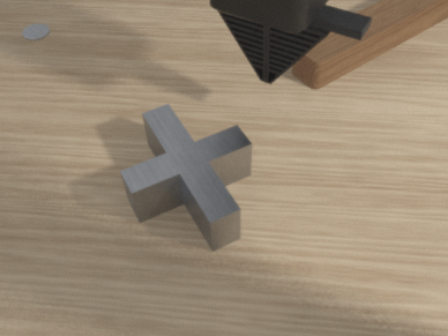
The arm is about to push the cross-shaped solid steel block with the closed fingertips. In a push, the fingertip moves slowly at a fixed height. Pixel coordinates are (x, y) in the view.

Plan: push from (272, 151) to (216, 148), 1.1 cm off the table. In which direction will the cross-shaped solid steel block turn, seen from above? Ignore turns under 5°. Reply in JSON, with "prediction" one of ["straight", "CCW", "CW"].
{"prediction": "CCW"}

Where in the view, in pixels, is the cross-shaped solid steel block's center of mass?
(189, 173)

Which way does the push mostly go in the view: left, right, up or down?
left
